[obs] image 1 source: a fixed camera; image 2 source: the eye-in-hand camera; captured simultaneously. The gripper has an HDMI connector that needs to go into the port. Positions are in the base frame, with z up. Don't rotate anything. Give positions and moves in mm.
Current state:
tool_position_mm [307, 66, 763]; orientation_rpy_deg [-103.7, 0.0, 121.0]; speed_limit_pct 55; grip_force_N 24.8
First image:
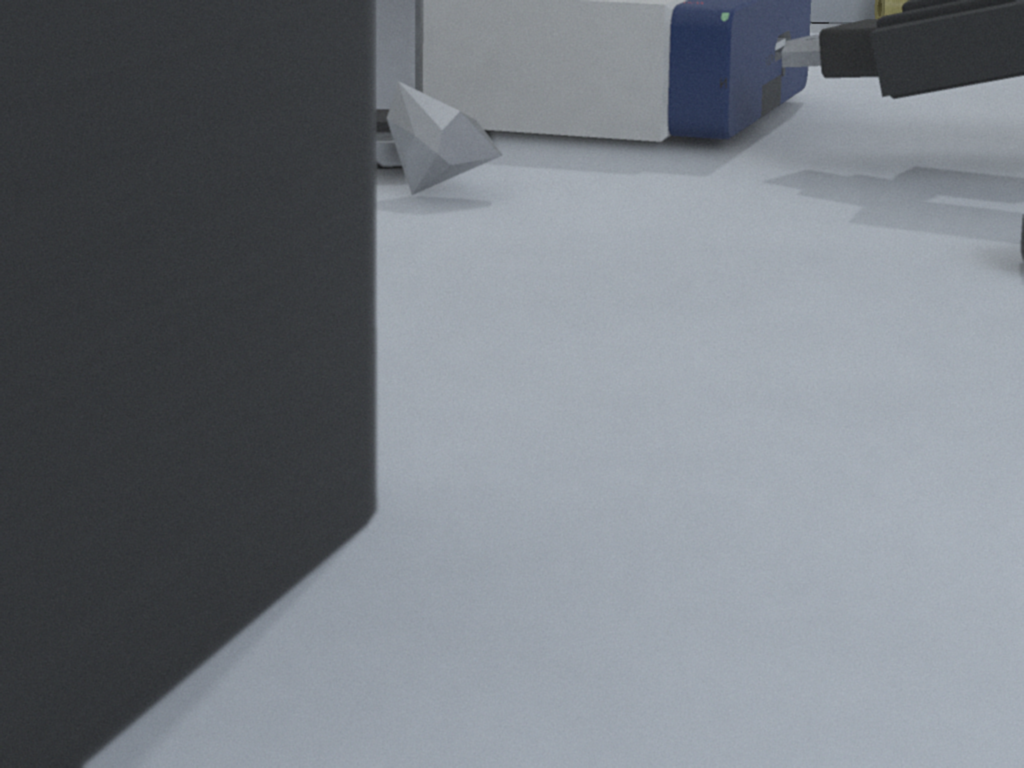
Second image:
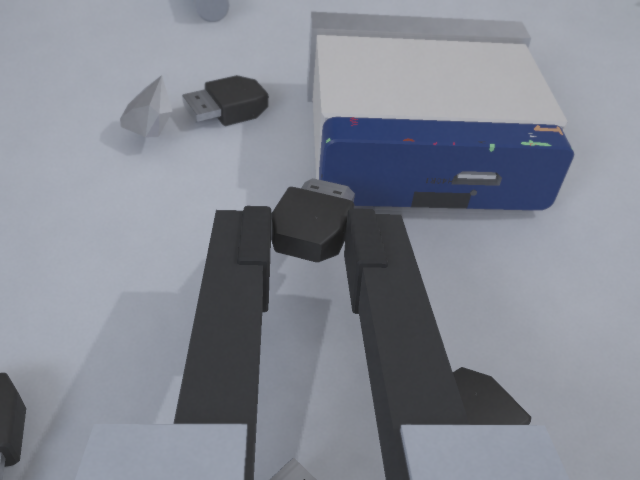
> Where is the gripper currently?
[307, 66, 763]
